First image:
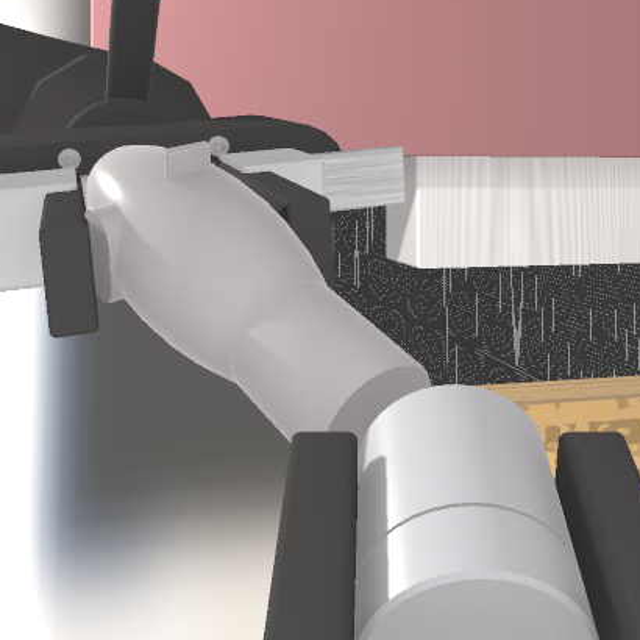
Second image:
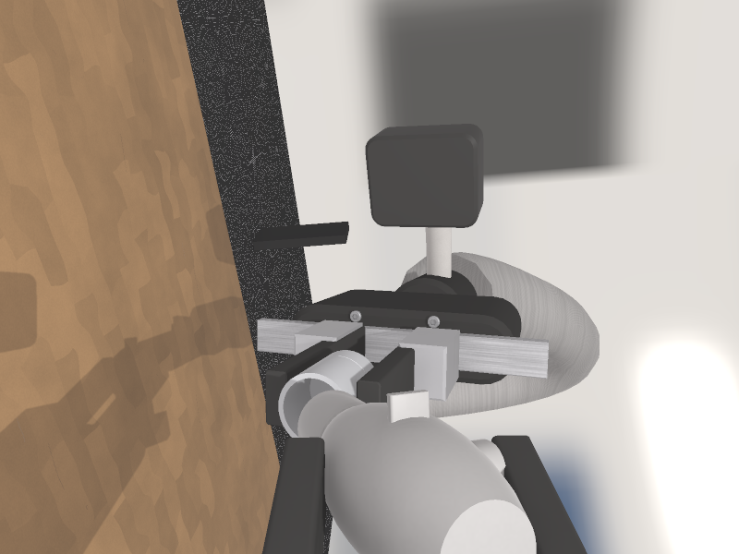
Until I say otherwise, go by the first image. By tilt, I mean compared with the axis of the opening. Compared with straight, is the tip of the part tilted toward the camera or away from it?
The tip is tilted 13° away from the camera.

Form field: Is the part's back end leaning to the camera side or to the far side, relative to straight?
The back end leans 13° to the camera side.

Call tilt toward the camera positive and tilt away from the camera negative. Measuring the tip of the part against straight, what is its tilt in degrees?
-13°

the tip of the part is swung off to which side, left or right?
right

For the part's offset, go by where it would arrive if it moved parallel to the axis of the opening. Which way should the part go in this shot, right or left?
It should go right.

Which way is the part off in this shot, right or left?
It's off to the left.

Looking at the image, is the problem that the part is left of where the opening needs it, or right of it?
It's left of it.
